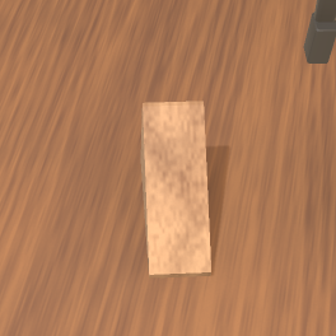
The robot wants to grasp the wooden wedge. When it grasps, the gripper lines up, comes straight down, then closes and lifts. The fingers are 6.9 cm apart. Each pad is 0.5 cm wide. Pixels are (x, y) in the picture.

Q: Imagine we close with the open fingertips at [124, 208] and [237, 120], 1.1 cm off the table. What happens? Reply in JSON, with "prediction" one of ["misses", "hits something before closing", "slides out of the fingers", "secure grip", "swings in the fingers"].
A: {"prediction": "secure grip"}
